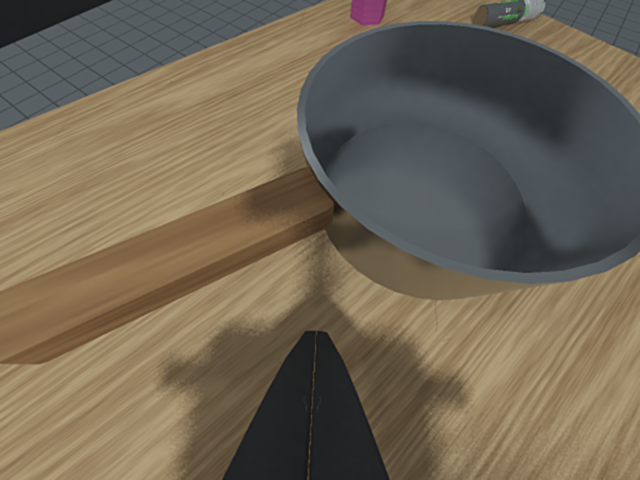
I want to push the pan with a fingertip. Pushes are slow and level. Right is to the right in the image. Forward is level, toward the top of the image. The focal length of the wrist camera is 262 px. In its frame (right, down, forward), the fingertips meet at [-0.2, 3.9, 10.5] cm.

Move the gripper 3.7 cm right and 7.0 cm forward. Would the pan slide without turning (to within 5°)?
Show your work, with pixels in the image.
The push goes from [315, 336] to [388, 193].
In the image, it goes mostly up.
The center of mass is at [425, 177]. Projected to the push's height, it's at [429, 172].
The push's line passes left of the center of mass.
Pushing up, left of the center of mass, turns it clockwise.
Answer: No.

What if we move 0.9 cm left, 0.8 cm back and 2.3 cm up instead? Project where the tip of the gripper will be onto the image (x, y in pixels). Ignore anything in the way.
[288, 355]

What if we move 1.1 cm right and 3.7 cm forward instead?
[341, 252]
